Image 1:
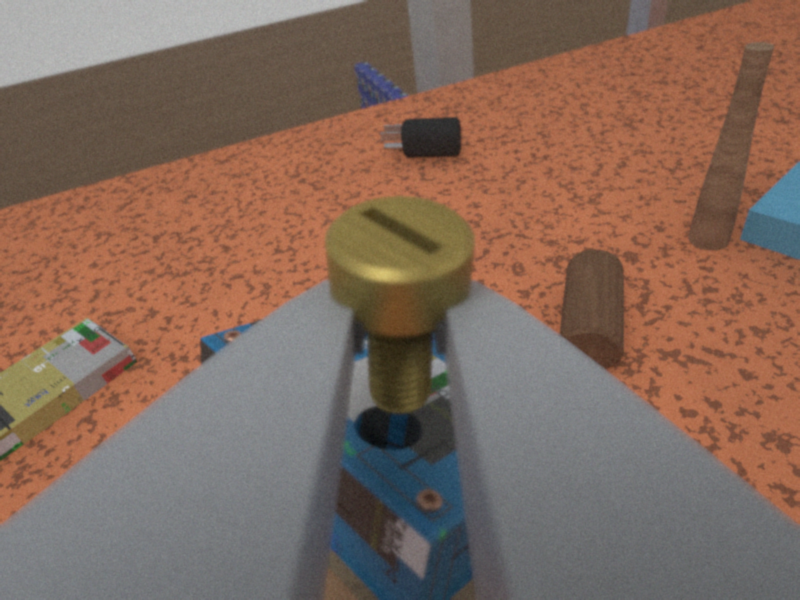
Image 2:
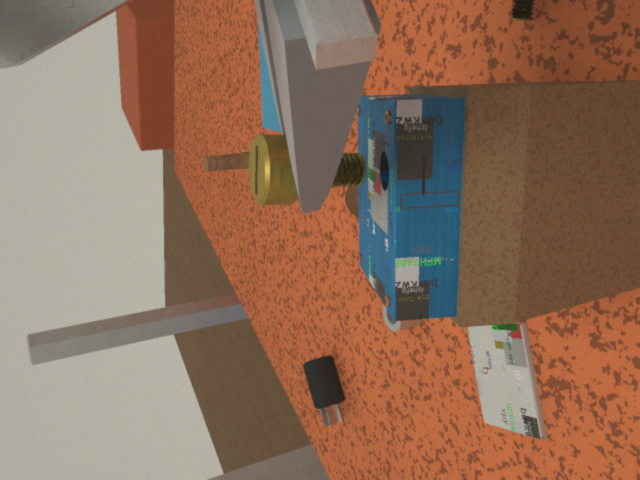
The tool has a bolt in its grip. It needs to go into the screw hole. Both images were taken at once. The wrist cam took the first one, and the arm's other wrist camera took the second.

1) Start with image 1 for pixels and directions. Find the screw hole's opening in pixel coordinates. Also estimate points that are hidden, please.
(388, 426)
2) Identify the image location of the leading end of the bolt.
(399, 391)
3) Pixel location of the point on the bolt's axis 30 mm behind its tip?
(399, 263)
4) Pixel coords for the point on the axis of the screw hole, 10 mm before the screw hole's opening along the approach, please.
(394, 384)
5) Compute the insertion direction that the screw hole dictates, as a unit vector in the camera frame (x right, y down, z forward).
[-0.12, 0.89, 0.44]
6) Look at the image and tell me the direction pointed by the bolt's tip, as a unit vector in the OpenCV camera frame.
[0.00, 0.77, 0.64]
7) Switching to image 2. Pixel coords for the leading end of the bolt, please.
(359, 169)
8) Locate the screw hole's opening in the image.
(384, 171)
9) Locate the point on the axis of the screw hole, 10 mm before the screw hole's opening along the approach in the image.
(355, 172)
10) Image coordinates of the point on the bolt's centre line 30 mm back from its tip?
(275, 170)
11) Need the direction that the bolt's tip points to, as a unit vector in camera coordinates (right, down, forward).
[0.93, -0.05, 0.36]
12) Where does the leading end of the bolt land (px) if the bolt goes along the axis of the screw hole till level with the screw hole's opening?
(383, 168)
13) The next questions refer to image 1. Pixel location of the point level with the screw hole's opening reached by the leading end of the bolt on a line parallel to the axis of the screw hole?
(394, 427)
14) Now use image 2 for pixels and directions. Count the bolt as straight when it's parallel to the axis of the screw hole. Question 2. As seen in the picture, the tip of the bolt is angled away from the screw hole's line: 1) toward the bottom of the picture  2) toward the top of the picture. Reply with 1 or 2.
1
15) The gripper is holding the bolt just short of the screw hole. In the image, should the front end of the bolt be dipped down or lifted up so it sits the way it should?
up
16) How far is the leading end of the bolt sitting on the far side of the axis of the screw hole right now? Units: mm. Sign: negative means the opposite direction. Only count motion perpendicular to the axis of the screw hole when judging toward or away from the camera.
0.7
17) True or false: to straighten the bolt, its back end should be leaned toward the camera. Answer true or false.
false
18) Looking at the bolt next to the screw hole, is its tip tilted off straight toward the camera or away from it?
Its tip is tilted off away from the camera.
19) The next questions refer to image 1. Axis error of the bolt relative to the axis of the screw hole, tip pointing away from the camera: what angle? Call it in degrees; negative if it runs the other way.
14
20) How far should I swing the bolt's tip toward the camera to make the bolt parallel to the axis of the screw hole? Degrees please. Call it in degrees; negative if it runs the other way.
14
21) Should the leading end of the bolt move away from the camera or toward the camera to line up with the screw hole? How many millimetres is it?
toward, 0.1 mm
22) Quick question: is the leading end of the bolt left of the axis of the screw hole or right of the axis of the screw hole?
right
